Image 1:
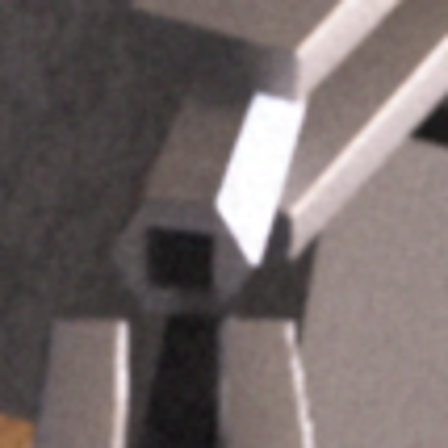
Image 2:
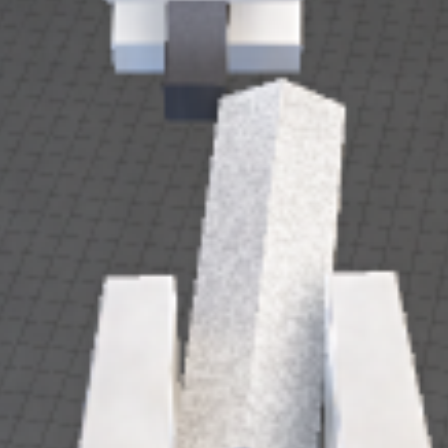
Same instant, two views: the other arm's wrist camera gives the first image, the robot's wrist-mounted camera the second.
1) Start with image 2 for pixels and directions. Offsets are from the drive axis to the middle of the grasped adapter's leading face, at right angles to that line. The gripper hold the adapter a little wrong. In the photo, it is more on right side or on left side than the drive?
Right side
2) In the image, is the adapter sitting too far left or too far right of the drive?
Right
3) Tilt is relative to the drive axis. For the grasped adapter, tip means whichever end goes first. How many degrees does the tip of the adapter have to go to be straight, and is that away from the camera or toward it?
3°, toward the camera
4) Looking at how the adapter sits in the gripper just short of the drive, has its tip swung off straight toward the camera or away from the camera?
Its tip has swung 3° away from the camera.
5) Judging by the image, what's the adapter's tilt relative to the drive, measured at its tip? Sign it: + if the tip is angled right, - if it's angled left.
5°
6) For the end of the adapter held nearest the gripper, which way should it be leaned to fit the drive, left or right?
right
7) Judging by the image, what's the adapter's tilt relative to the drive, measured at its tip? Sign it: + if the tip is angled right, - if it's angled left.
5°
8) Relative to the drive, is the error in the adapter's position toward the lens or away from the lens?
Away from the lens
